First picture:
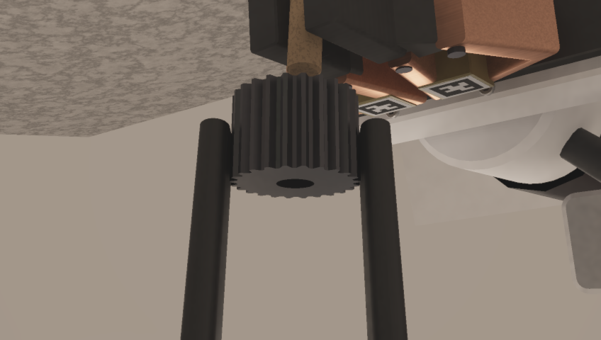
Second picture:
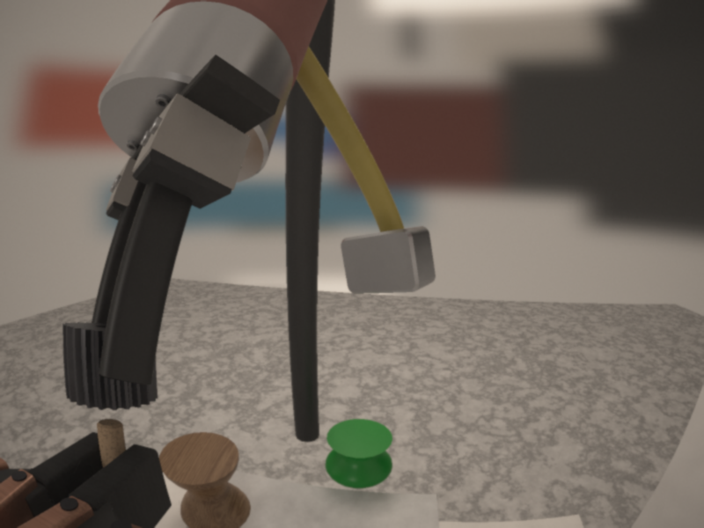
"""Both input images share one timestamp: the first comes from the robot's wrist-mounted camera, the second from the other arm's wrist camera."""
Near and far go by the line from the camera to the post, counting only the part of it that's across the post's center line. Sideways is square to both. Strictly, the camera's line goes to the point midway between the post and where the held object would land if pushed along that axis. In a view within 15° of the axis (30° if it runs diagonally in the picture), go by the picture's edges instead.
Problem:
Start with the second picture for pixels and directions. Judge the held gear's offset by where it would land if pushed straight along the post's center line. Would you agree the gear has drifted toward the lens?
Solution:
No
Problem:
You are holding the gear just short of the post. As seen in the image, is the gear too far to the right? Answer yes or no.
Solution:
Yes
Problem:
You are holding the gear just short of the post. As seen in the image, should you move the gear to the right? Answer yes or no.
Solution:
No
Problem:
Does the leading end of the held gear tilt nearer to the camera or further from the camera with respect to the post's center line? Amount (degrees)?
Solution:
further, 2°
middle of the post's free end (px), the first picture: (303, 73)
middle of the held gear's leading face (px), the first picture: (295, 99)
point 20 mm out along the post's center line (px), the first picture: (300, 153)
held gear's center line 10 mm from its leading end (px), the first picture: (295, 141)
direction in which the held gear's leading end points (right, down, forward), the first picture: [0.00, -0.96, 0.27]
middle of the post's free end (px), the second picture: (109, 422)
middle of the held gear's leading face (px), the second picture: (111, 395)
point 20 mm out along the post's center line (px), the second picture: (105, 353)
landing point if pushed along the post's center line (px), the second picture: (113, 420)
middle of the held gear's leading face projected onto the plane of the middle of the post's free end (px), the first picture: (296, 69)
